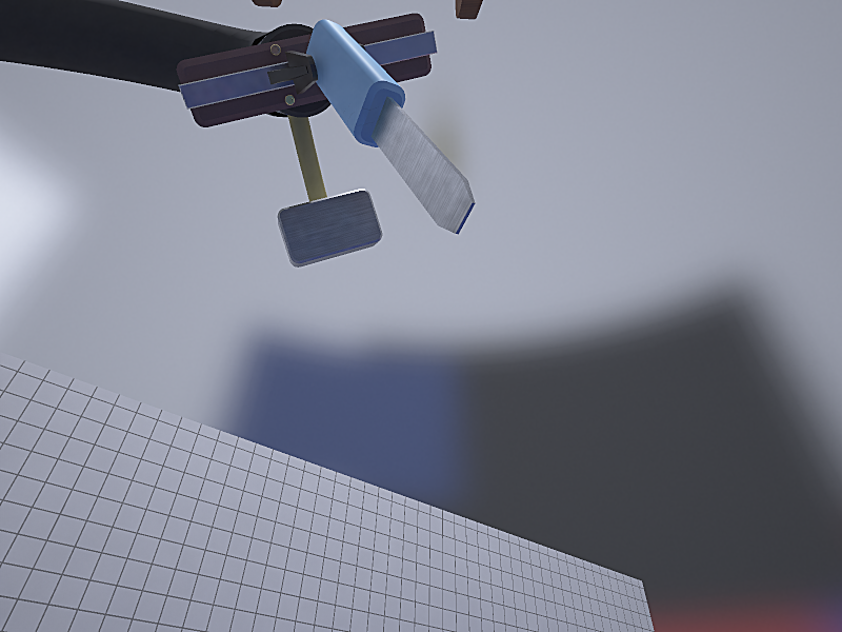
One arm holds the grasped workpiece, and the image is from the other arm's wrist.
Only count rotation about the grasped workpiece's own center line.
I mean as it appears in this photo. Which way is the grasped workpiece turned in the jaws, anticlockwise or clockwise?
clockwise
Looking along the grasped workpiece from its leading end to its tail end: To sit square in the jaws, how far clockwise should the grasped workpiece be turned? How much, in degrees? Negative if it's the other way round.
-30
